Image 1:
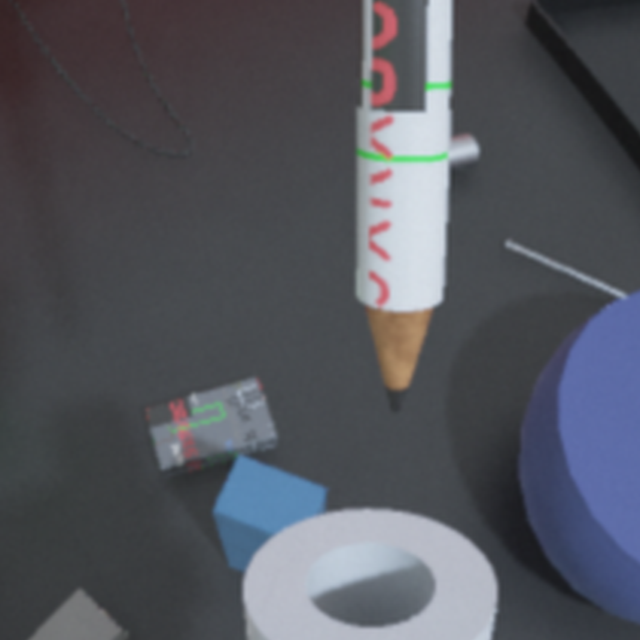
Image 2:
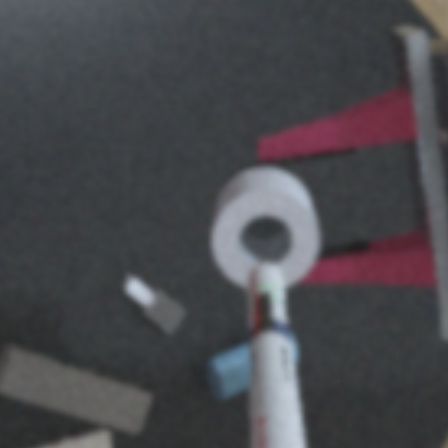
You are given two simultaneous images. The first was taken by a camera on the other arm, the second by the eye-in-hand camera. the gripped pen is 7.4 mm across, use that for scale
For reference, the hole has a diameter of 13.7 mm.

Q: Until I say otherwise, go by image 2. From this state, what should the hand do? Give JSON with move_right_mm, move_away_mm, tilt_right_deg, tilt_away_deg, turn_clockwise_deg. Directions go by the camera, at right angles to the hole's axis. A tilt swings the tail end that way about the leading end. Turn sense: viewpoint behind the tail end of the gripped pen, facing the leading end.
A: {"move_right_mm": 1.1, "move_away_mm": 1.8, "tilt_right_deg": 0, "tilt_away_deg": 0, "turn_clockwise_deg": 0}
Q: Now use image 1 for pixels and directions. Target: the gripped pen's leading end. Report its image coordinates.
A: [395, 410]
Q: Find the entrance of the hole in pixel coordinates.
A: [370, 583]
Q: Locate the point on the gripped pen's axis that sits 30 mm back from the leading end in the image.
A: [404, 78]
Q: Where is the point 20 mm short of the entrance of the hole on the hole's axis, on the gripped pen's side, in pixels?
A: [375, 417]
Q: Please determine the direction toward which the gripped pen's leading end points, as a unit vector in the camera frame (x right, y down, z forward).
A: [0.00, 0.92, 0.40]
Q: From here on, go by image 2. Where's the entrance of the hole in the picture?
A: [265, 241]
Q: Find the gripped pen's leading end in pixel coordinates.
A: [263, 261]
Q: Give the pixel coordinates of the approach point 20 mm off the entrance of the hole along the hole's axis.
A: [268, 268]
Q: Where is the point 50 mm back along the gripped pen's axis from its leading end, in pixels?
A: [270, 359]
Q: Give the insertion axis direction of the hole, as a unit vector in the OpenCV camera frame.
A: [0.00, -0.22, 0.98]
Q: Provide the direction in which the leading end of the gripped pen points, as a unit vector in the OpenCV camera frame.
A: [0.00, -0.22, 0.98]
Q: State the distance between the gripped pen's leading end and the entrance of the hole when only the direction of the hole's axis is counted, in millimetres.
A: 20.2 mm
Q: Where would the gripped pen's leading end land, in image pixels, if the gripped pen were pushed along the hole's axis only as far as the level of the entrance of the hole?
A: [261, 234]
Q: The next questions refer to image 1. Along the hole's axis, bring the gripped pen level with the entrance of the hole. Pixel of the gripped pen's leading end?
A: [388, 577]
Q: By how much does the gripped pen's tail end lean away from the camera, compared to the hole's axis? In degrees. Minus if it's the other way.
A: 0
